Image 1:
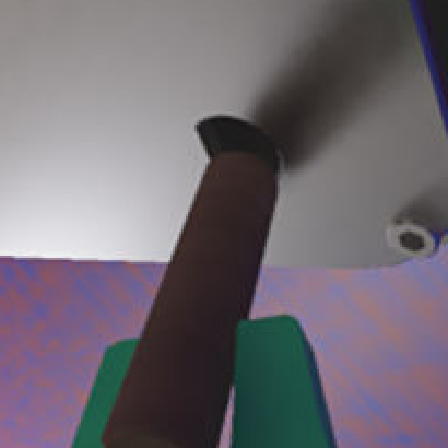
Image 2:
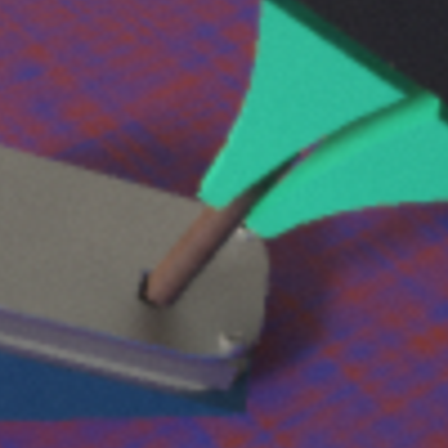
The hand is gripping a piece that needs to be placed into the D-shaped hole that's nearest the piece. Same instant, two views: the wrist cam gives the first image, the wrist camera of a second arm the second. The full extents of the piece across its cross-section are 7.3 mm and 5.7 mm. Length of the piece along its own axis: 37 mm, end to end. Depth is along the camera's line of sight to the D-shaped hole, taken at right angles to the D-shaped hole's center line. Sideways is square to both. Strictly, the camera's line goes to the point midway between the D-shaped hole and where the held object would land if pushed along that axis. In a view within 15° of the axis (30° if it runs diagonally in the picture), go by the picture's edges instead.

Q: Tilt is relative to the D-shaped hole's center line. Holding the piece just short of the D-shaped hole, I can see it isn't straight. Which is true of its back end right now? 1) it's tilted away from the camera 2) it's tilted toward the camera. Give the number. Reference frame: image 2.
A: 1

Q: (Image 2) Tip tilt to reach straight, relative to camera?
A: 13.5° away from the camera.

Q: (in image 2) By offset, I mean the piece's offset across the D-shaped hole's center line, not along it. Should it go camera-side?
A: No.

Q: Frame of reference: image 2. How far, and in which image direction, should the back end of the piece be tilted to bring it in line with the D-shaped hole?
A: 16.8° to the left

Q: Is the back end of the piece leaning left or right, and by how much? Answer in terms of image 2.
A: Right, 16.8°
